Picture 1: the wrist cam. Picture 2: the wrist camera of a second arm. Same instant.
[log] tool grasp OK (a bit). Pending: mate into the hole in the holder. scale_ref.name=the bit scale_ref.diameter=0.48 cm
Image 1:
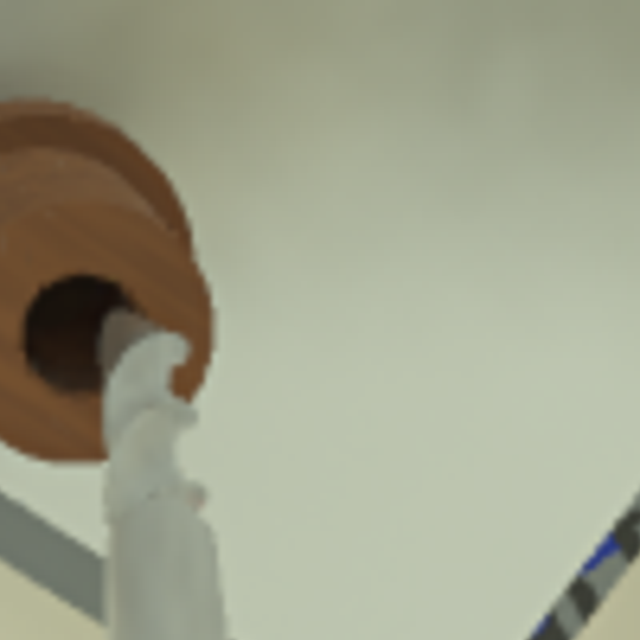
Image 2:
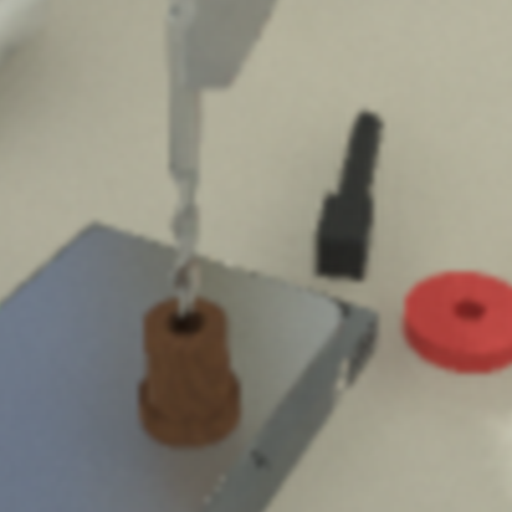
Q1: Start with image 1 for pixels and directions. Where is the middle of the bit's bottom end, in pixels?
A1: (143, 339)
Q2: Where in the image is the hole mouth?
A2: (81, 334)
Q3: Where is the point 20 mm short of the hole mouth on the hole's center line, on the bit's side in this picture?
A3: (146, 434)
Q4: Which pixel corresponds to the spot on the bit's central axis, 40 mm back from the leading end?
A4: (164, 605)
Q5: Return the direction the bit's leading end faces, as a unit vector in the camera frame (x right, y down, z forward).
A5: [-0.02, -0.31, 0.95]
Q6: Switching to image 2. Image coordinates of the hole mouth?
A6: (185, 322)
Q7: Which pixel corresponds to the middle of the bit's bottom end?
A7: (185, 308)
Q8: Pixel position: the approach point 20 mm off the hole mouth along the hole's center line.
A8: (179, 227)
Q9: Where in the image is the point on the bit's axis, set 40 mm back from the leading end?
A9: (184, 127)
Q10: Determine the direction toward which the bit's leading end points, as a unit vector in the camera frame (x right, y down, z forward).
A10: [-0.11, 0.68, 0.73]
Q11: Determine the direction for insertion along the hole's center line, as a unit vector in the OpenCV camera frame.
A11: [-0.05, 0.78, 0.63]
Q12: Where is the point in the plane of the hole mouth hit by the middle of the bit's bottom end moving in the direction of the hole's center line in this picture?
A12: (185, 310)
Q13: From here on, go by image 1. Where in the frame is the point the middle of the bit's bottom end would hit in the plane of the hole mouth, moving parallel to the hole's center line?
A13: (142, 337)
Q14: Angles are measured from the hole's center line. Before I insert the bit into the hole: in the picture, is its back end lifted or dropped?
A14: Dropped
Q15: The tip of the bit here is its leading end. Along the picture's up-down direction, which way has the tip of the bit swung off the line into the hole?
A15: Upward
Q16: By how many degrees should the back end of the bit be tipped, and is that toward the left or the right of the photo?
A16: 9°, toward the right.
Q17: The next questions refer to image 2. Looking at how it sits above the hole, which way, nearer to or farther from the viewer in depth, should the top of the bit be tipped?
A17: Away from the viewer
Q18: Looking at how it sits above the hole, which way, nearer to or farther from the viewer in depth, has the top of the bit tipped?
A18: Toward the viewer
